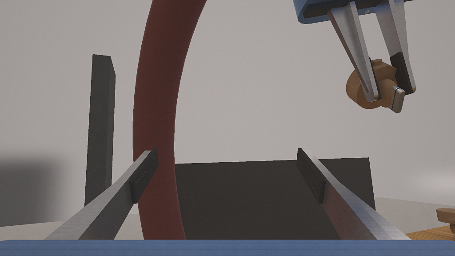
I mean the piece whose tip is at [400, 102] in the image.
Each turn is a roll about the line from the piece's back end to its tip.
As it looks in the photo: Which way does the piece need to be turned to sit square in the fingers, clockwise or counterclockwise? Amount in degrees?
Clockwise, 7°

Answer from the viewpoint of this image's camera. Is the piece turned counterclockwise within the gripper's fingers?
Yes

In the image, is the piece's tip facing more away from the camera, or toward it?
Toward
